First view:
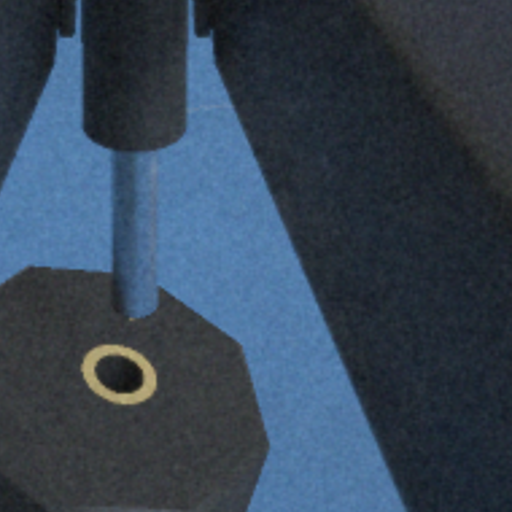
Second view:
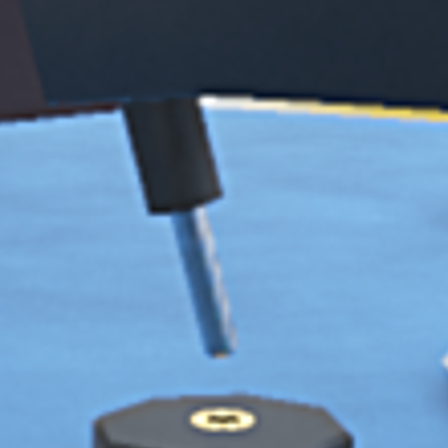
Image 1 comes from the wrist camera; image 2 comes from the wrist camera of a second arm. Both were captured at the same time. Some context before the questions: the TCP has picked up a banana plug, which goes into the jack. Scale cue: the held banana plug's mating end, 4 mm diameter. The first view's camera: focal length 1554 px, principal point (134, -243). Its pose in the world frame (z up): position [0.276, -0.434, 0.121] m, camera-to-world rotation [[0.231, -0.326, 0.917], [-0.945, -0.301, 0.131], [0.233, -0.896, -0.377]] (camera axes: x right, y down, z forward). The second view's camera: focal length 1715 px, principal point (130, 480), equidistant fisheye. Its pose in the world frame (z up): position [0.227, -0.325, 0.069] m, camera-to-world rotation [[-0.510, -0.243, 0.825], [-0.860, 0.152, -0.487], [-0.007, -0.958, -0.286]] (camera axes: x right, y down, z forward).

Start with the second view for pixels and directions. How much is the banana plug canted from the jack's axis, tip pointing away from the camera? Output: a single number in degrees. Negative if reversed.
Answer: 6
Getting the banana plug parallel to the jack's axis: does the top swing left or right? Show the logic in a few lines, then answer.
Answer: Tip at (222, 354)
20 mm back along its center line: (181, 185)
If it were straight, that would be at (223, 178)
The difference has a component of 42.2 px left
At about 9.09 px/mm, that's 42.2 / 9.09 = 4.6 mm
Its top leans asin(4.6 / 20) = 13° that way, so its tip points right
Answer: right
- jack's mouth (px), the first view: (119, 374)
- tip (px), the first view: (134, 308)
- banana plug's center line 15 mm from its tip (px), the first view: (134, 156)
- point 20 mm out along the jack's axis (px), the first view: (174, 196)
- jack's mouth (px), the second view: (222, 420)
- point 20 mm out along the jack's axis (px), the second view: (223, 247)
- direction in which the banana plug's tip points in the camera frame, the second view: [0.24, 0.90, 0.36]
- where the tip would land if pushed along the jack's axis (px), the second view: (222, 421)
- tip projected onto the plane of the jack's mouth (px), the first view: (114, 376)
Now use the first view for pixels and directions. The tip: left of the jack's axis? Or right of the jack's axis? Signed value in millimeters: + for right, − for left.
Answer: -0.4
